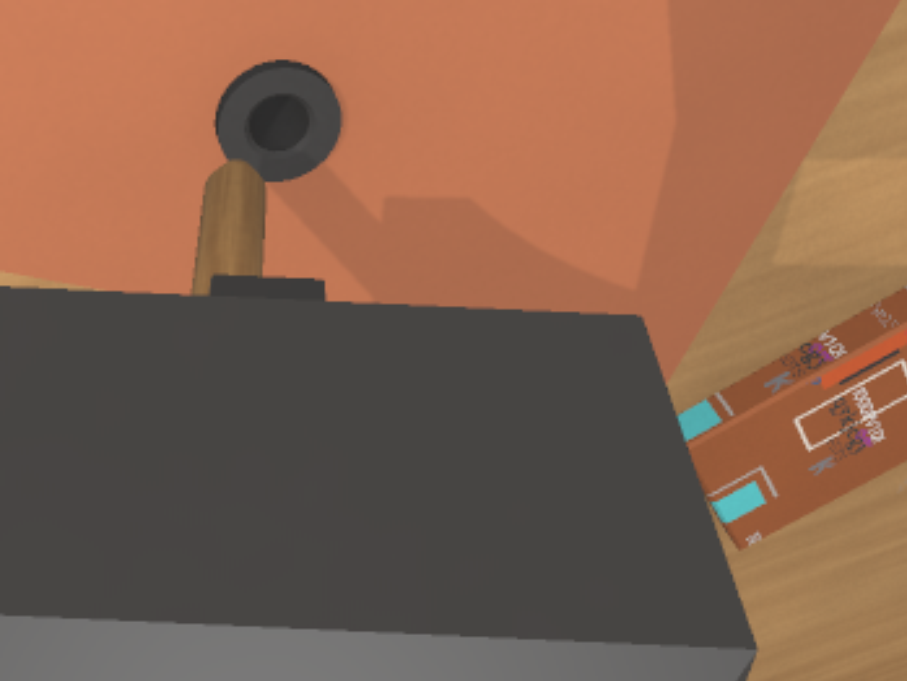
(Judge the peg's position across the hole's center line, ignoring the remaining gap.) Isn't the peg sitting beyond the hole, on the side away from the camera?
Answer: No
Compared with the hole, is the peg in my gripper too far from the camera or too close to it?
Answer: It's too close to the camera.
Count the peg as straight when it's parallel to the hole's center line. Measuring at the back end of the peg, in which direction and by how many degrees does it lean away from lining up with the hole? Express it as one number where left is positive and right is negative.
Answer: +12°
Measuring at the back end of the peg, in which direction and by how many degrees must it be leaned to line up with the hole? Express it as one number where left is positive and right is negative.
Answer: -12°
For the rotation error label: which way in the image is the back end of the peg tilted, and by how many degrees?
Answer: Left, 12°
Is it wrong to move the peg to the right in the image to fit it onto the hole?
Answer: No
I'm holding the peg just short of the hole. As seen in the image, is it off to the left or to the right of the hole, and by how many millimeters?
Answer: To the left, 4.9 mm
